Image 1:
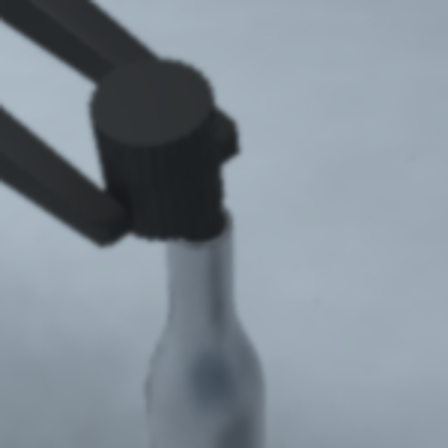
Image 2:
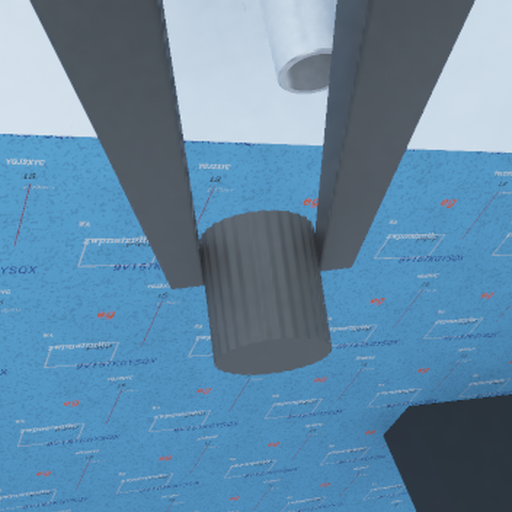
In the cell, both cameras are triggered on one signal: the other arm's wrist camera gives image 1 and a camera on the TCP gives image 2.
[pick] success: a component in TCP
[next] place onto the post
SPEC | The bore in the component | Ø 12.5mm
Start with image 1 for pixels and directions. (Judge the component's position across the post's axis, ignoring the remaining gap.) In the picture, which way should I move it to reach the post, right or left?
right
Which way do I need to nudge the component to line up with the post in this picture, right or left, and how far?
Right, 4.8 mm
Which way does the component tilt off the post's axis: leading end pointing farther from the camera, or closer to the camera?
Farther
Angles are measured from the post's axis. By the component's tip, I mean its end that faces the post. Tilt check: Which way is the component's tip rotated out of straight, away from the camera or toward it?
The tip is rotated 2° away from the camera.
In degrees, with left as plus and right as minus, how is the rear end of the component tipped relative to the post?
+4°
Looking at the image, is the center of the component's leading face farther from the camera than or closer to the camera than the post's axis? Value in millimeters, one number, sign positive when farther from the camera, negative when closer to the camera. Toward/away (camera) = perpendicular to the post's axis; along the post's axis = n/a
-14.5
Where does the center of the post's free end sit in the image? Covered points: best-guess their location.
x=198, y=222
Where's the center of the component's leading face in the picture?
x=166, y=198
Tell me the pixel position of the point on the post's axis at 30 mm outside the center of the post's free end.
x=192, y=78
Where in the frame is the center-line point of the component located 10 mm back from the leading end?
x=158, y=149
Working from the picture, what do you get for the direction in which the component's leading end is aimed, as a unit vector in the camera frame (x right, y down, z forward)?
[0.07, 0.58, 0.81]
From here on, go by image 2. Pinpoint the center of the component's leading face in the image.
x=256, y=235
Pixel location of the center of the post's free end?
x=316, y=72
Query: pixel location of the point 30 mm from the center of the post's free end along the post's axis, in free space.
x=361, y=260
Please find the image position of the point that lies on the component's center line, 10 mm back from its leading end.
x=265, y=298
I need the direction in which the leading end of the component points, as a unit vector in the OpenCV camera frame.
[-0.13, -0.96, 0.25]
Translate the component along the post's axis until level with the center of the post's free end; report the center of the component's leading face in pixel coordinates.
x=230, y=117
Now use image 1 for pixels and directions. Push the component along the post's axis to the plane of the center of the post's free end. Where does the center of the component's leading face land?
x=172, y=289
